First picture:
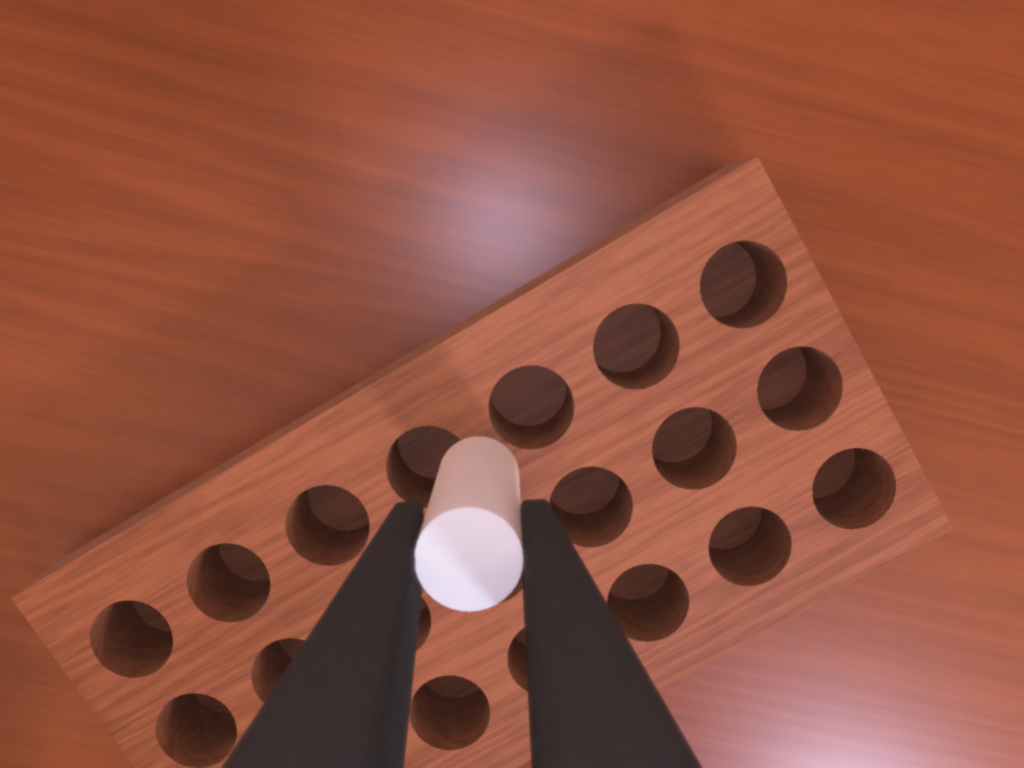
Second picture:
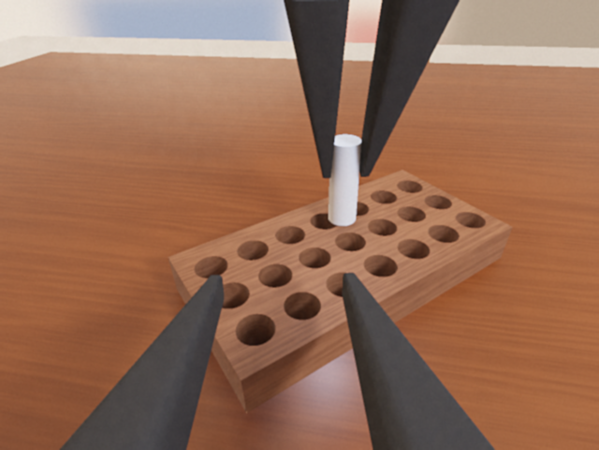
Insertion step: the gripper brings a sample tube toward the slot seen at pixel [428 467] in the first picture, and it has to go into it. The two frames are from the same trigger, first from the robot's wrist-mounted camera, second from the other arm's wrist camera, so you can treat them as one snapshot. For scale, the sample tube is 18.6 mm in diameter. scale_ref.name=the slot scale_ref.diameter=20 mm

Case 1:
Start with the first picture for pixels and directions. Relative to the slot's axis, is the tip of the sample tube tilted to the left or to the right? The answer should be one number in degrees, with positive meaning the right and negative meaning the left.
1
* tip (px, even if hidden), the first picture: (479, 474)
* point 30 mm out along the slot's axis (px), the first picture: (416, 505)
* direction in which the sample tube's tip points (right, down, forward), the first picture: [0.00, -0.16, 0.99]
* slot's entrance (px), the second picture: (324, 221)
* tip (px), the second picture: (341, 219)
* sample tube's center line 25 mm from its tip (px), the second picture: (343, 187)
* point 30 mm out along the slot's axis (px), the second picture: (325, 183)
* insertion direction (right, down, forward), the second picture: [0.01, 0.81, 0.58]
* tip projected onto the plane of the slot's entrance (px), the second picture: (341, 221)
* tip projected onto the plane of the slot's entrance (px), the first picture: (479, 472)
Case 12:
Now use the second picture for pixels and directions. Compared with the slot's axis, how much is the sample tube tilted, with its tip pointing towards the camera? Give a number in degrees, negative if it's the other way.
1
